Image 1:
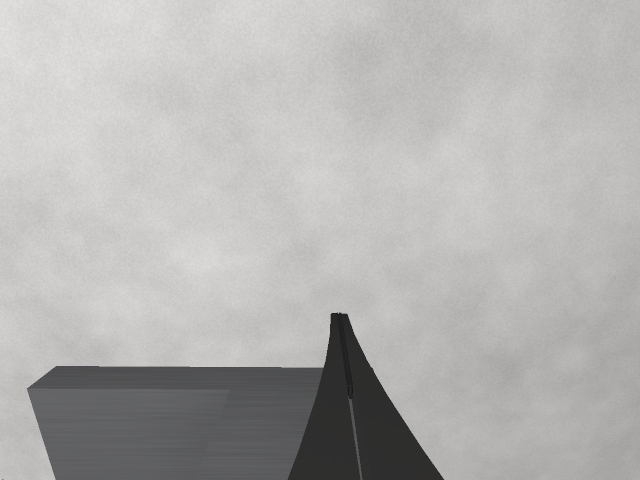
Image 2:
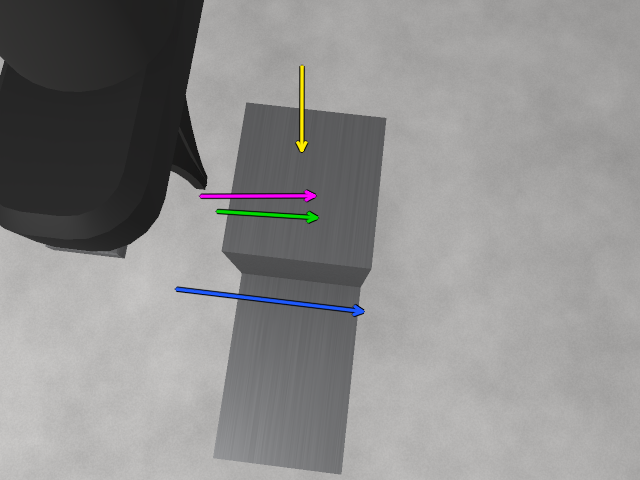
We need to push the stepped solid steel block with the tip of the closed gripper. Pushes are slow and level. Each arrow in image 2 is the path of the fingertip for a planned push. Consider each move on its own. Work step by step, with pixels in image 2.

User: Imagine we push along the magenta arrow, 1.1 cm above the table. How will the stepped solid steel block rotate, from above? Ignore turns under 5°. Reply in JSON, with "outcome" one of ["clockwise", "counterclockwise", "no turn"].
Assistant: Center of mass: (304, 242)
Path: (201, 196) to (314, 195)
Looking along the push, its line passes 2.8 cm left of the center of mass.
Pushing on the left turns it clockwise.
Answer: {"outcome": "clockwise"}

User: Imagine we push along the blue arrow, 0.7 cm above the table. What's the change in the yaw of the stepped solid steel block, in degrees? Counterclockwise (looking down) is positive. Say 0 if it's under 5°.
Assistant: Center of mass: (304, 242)
Path: (177, 289) to (362, 311)
Looking along the push, its line passes 2.7 cm right of the center of mass.
Pushing on the right turns it counterclockwise.
Answer: 48
